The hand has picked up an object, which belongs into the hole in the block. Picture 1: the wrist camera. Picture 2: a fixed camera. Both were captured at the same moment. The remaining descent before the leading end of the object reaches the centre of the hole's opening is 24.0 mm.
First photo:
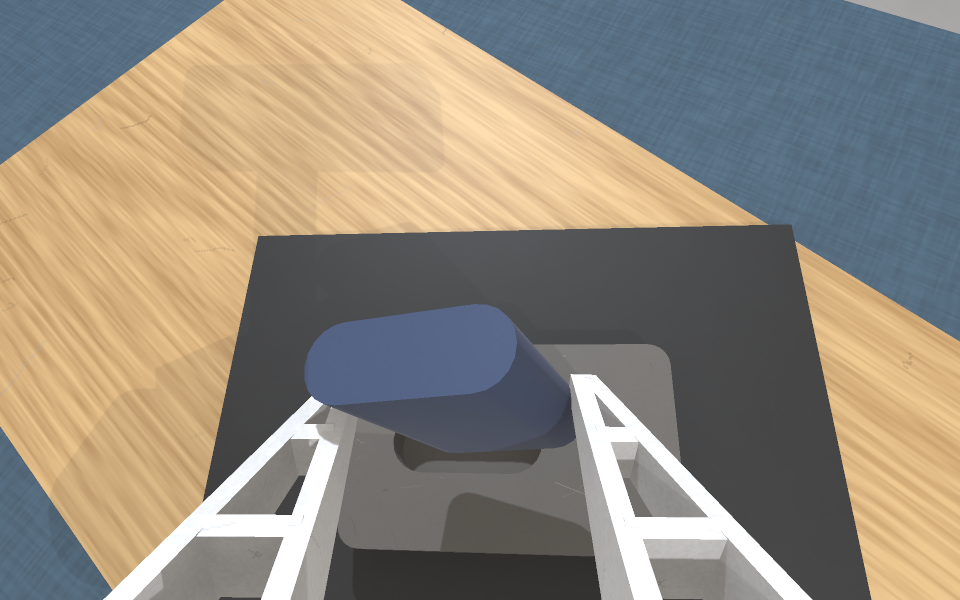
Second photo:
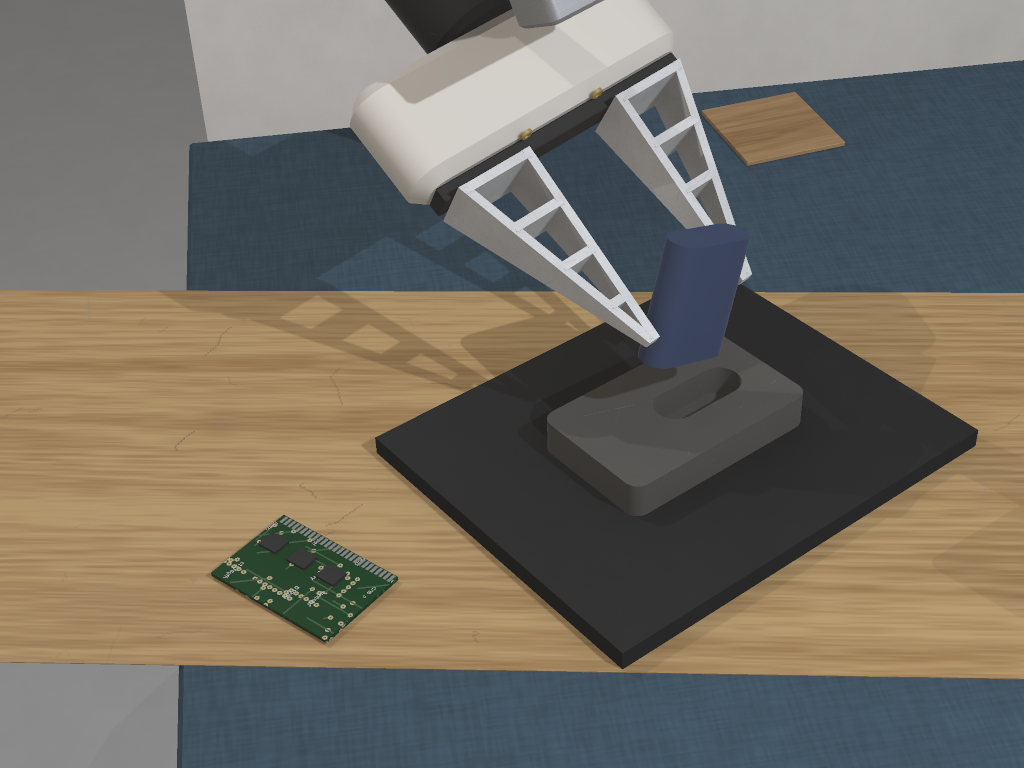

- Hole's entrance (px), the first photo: (466,440)
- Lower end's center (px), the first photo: (503,418)
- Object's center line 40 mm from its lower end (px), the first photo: (424,368)
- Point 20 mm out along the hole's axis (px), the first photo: (457,424)
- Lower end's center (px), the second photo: (679,354)
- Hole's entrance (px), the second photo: (697,392)
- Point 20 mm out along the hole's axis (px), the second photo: (699,350)
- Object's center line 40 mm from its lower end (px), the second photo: (704,254)
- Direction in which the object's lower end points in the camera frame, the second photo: [-0.18, 0.87, 0.46]
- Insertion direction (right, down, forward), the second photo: [0.03, 0.79, 0.62]
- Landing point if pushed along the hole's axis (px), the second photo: (677,405)
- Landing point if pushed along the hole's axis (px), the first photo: (508,439)

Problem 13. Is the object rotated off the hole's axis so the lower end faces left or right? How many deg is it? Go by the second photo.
Left, 11°

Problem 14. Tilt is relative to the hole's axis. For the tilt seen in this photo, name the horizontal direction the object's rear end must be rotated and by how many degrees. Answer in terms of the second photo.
Left, 11°

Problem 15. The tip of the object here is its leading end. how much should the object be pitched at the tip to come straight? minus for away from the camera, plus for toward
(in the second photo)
-11°

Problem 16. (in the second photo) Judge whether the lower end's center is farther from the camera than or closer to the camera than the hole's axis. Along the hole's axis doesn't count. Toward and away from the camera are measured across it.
Closer

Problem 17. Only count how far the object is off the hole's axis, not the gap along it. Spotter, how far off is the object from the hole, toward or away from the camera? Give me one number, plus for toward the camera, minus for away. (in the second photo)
+8.0 mm

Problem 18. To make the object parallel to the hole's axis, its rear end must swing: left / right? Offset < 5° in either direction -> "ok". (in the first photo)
Right

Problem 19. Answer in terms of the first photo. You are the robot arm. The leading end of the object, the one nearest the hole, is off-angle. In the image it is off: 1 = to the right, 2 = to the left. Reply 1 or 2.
1
